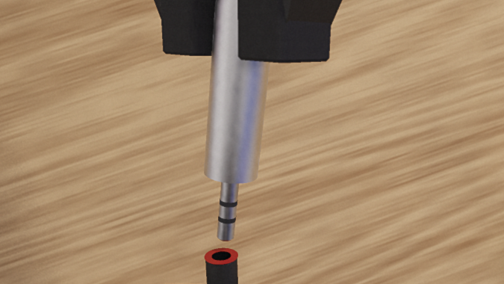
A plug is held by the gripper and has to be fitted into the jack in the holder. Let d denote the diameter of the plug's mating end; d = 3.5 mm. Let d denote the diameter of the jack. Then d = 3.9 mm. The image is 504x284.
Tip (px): (225, 238)
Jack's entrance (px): (221, 256)
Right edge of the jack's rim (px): (231, 255)
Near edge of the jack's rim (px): (221, 260)
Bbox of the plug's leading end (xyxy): [219, 235, 231, 241]
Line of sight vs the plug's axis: 62°
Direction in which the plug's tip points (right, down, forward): [-0.13, 0.94, 0.33]
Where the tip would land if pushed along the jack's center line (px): (225, 250)
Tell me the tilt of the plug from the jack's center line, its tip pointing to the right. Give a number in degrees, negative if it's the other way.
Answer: -6
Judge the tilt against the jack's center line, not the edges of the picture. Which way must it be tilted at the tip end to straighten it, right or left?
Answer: right
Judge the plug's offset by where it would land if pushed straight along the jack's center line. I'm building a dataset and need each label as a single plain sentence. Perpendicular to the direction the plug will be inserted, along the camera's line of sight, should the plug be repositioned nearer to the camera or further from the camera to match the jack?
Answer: It should be repositioned nearer to the camera.
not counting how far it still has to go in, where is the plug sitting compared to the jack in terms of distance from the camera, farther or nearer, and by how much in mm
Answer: farther, 2 mm
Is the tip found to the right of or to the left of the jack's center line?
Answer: Right
